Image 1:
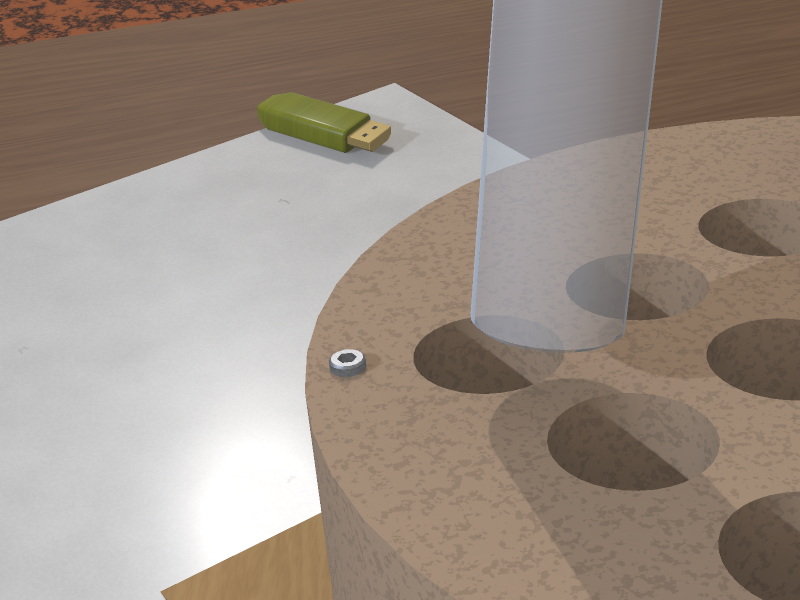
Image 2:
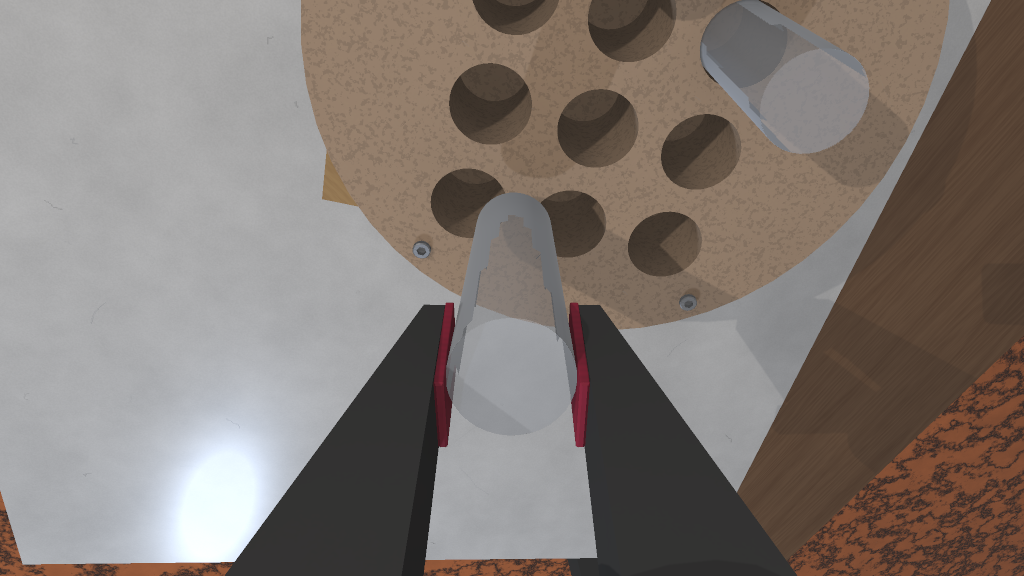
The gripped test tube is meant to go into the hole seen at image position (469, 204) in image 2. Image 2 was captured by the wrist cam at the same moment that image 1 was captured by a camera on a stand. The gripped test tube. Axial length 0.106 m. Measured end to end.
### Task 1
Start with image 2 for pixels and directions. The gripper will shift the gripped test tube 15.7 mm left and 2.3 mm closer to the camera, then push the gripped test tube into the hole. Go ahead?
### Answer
No. Swing the gripped test tube's tail end 12° farther from the camera, pivoting on its tip. Then make that move, and slide it straight in.

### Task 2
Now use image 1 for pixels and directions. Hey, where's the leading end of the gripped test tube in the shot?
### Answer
(546, 326)

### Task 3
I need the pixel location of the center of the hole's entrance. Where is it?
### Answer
(488, 352)

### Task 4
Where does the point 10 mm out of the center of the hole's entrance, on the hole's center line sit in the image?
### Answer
(485, 303)

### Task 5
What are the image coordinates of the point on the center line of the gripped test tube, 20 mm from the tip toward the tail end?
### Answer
(557, 208)

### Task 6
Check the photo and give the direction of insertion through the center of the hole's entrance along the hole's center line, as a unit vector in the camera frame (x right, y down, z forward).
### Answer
[0.08, 0.88, 0.48]

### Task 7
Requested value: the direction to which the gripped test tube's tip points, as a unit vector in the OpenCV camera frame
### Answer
[-0.05, 0.94, 0.33]

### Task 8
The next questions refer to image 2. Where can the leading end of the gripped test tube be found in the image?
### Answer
(513, 228)

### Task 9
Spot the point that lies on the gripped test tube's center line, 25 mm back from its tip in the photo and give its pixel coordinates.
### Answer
(513, 251)

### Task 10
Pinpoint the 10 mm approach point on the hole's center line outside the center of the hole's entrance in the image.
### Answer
(467, 217)

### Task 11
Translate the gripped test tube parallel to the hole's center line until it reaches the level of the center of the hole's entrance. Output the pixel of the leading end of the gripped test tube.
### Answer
(513, 213)

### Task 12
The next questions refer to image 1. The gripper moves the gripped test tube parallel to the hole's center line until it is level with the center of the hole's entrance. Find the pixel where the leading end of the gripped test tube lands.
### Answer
(549, 388)

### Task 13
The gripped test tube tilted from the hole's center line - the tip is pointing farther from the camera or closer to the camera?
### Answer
closer

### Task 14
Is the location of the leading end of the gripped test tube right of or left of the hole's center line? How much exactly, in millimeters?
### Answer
10.0 mm right
